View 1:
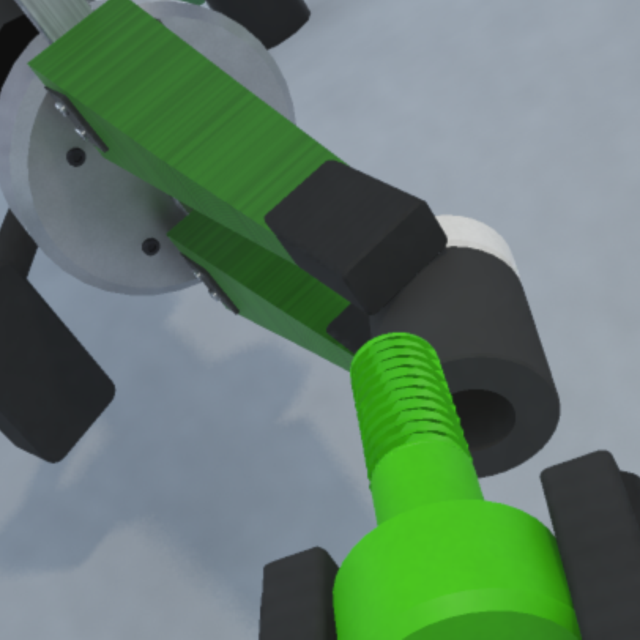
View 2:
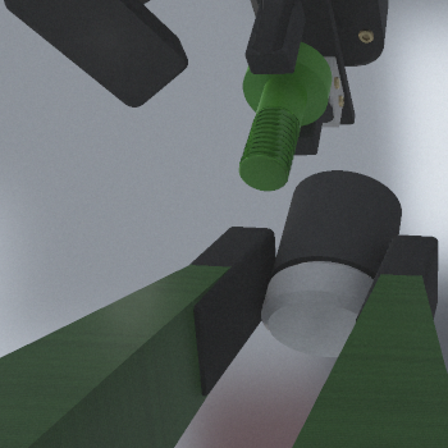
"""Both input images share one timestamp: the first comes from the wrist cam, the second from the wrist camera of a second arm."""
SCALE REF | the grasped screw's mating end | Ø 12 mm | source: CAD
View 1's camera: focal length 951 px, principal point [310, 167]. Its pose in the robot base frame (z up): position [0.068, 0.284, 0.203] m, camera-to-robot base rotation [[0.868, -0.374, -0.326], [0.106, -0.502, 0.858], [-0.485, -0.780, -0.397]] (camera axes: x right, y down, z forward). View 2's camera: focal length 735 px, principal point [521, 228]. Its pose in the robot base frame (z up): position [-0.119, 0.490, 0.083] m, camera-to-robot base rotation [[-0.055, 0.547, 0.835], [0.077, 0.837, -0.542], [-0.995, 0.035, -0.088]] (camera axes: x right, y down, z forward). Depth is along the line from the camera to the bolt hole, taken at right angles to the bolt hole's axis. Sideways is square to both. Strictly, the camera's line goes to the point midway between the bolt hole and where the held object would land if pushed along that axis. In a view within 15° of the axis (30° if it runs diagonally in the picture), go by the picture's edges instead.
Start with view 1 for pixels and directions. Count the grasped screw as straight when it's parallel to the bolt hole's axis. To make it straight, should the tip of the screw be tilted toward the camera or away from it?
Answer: The tip should be tilted 5° toward the camera.
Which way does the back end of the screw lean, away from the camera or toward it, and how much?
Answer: Toward the camera, 5 degrees.
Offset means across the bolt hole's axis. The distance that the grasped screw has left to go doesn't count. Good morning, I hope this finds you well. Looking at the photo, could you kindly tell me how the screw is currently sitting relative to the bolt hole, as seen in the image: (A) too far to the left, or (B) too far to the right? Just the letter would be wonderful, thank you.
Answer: A
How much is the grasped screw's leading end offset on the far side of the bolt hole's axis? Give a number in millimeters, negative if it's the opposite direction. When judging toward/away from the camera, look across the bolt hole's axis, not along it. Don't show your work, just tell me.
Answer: -19.5
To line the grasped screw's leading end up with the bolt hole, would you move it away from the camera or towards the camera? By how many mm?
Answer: 19.5 mm away
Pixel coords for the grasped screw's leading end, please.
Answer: [393, 367]
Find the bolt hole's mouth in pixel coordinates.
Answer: [471, 421]
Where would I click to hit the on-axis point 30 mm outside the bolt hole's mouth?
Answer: [512, 614]
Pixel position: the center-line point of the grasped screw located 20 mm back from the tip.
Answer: [423, 481]
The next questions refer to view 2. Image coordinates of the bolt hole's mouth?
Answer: [348, 206]
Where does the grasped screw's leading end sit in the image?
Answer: [263, 174]
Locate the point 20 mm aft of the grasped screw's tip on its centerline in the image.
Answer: [277, 124]
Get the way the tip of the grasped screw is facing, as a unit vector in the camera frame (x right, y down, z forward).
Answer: [0.06, 0.71, -0.70]
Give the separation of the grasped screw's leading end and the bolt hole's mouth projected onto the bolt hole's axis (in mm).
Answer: 6.7
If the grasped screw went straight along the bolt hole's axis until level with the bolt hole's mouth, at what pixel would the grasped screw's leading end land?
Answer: [256, 195]
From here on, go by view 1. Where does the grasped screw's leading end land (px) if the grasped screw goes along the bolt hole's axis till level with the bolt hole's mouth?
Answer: [389, 332]
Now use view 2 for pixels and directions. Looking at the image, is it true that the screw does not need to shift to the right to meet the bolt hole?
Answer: No
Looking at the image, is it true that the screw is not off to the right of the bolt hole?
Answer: Yes
